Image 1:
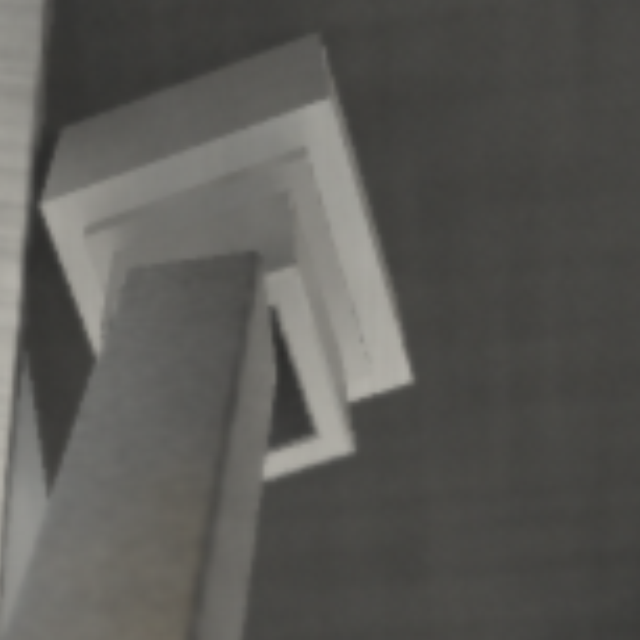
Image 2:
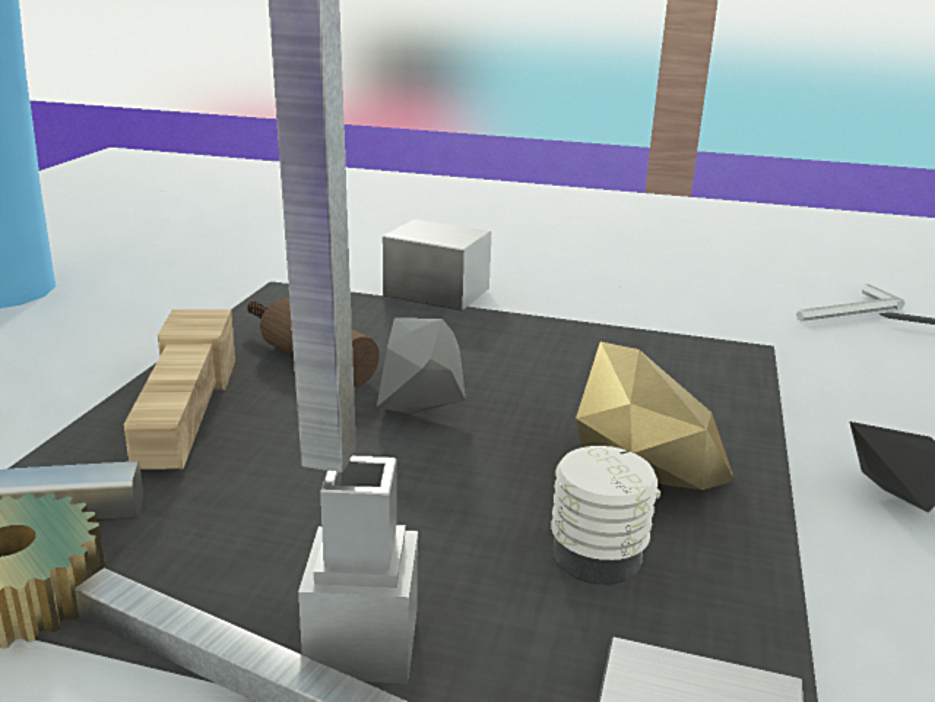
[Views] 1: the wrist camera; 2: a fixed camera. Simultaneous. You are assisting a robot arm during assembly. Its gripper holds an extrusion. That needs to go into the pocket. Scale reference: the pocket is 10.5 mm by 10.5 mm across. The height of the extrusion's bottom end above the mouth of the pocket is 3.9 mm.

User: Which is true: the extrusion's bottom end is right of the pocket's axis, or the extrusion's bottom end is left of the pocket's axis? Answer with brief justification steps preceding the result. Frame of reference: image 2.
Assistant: Tip at (329,457), pocket at (359,473)
Gap along the axis ≈ 3.9 mm
Pushed straight in, it lands at (329,471)
Its miss has a component of 29.9 px left
Scale that way ≈ 4.36 px/mm
Offset = 29.9 / 4.36 = 6.9 mm
=> Left
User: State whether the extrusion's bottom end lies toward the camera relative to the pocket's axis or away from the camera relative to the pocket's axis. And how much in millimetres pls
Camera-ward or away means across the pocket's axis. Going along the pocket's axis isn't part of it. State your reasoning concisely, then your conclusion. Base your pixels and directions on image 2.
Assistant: Image 2: tip at (329,457), pocket at (359,473)
Image 1: tip at (201,326), pocket at (228,395)
Let g be the gap along the axis, d the offset away from image 2's camera, and s the offset to the right in image 2
s ≈ -6.8 mm
In image 2 it looks 3.9 mm out along the axis: 0.85 g + 0.53 d + 0.01 s = 3.9
In image 1 it looks -2.0 mm across the axis (right is positive): 0.88 d + 0.47 s = -2.0
Solving: g = 3.8 mm, d = 1.4 mm
=> 1.4 mm away
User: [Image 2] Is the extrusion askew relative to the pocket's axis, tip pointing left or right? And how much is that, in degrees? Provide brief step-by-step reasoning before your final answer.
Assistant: Tip at (329,457)
50 mm back along its center line: (318,254)
If it were straight, that would be at (322,248)
The difference has a component of 3.6 px left
At about 4.93 px/mm, that's 3.6 / 4.93 = 0.7 mm
Its tail end leans asin(0.7 / 50) = 1° that way, so its tip points right
=> 1° right
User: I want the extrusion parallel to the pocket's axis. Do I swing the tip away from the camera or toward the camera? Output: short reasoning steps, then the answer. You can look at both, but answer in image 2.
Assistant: If it were straight, the extrusion would be seen about 59° from end-on
It's seen about 55° from end-on
Its tail end leans 59 - 55 = 4° toward the camera, so its tip points away from the camera
=> Toward
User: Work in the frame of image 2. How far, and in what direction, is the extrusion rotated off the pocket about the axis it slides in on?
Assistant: 11 degrees clockwise
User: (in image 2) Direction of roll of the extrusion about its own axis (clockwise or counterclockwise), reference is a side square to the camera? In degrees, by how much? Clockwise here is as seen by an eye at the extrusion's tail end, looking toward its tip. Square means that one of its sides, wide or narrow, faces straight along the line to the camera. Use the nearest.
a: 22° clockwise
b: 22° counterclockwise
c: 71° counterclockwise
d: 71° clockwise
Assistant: a
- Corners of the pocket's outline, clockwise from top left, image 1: (140,354), (274,308), (315,435), (185,477)
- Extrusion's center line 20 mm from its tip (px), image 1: (177,432)
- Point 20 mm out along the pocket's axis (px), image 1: (227,499)
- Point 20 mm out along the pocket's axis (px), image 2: (358,396)
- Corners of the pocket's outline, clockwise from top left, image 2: (340,460), (384,462), (379,486), (333,484)
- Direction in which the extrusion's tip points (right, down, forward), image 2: [-0.03, 0.88, 0.47]
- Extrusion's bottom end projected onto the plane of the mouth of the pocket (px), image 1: (201,309)
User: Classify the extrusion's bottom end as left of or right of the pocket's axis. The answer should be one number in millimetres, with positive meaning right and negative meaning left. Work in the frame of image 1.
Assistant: -2.2
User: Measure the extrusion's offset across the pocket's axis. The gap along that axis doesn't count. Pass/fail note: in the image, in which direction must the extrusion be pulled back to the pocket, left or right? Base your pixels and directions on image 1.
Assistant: Right
